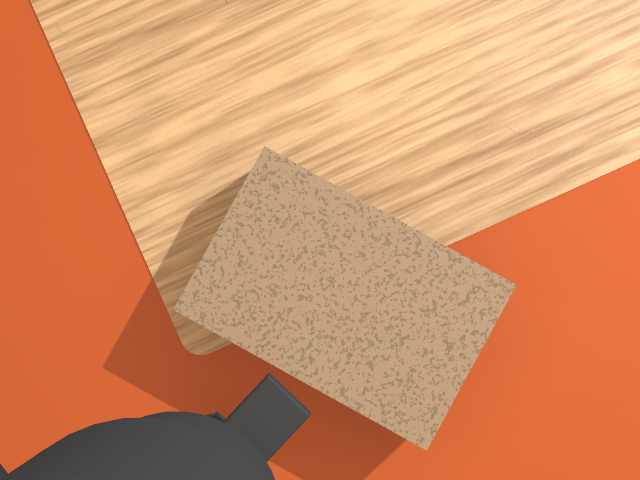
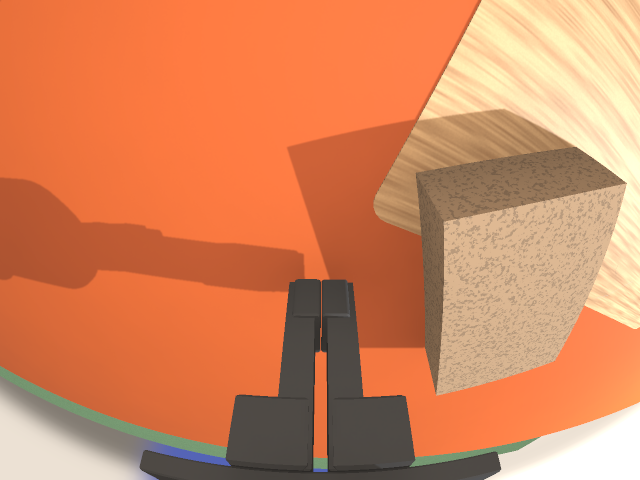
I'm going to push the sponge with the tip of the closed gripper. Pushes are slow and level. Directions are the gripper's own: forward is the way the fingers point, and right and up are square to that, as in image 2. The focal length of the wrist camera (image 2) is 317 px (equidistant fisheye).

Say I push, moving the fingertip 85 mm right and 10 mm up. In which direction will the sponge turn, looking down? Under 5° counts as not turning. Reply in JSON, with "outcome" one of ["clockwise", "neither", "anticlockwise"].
{"outcome": "clockwise"}

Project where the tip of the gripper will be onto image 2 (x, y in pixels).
(529, 275)
